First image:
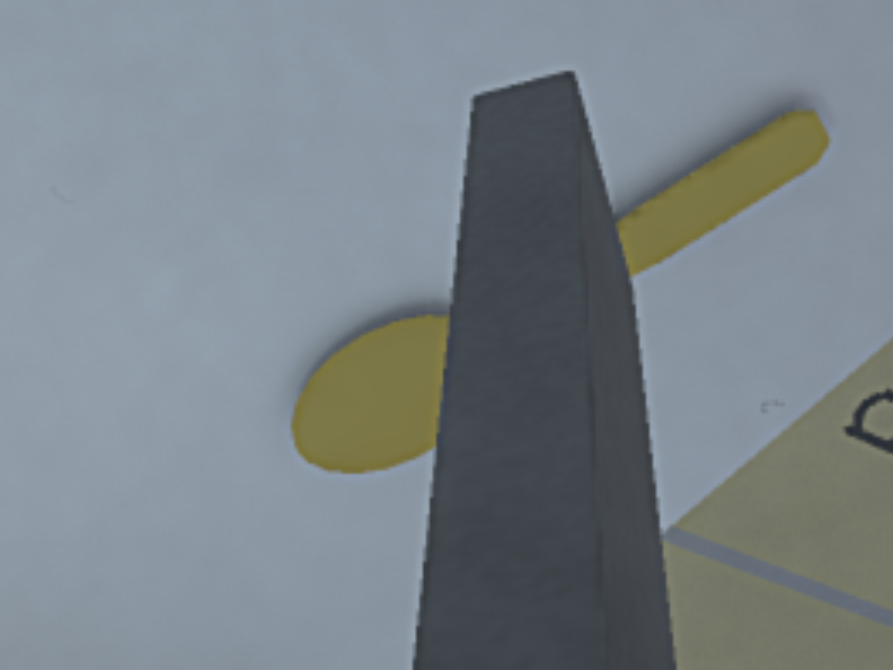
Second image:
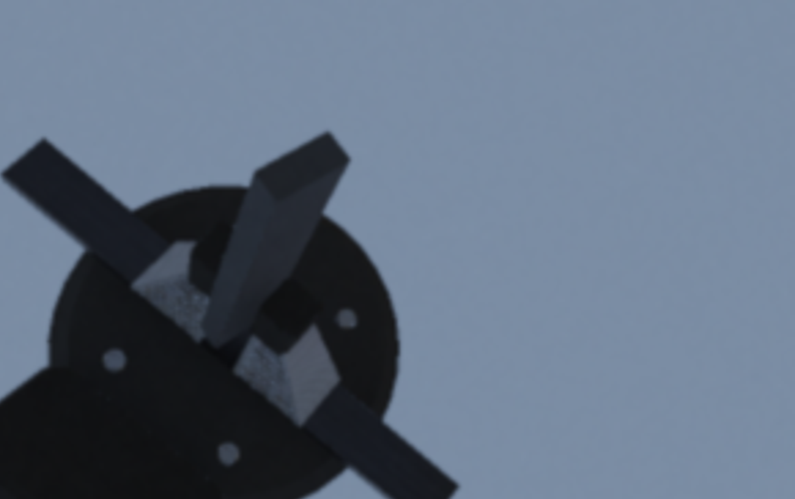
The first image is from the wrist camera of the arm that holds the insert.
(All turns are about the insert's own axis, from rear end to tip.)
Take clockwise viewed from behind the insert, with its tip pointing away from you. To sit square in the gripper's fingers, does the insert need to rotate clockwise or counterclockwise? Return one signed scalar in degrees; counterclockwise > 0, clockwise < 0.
-14
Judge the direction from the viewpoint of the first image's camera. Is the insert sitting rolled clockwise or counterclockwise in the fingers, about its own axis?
counterclockwise
